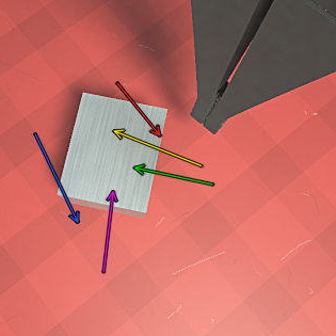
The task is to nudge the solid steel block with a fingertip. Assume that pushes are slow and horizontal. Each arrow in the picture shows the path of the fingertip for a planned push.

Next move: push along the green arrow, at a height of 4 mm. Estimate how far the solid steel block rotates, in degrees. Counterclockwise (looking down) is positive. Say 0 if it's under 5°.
0
